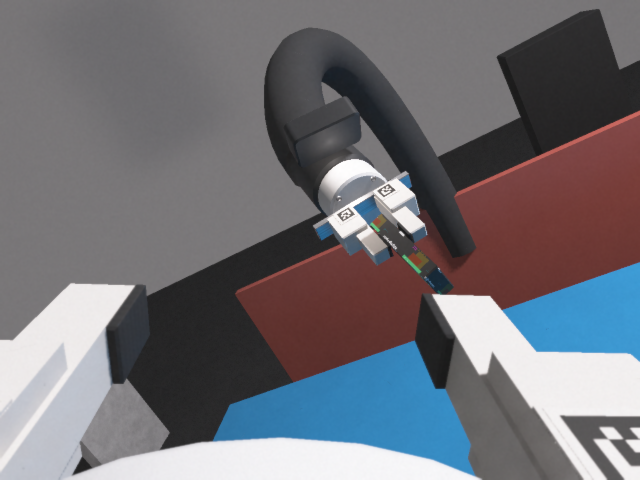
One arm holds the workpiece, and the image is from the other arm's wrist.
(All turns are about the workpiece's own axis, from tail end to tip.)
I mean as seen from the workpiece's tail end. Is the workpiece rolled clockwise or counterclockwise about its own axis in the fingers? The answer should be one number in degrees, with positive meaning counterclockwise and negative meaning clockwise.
-16.1
